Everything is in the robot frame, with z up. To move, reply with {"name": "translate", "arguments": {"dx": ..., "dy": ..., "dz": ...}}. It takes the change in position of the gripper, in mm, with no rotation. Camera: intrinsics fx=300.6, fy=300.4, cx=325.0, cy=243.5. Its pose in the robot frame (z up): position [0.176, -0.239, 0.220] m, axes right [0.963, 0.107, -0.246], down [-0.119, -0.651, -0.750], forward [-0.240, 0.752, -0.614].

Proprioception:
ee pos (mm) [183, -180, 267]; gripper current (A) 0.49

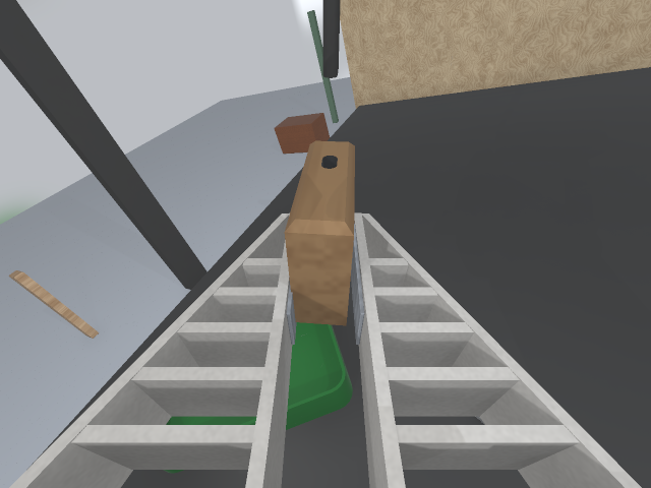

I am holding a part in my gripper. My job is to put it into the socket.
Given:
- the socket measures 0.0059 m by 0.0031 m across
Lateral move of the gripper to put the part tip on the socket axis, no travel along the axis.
{"name": "translate", "arguments": {"dx": 0, "dy": 0, "dz": 0}}
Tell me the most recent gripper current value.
0.49 A
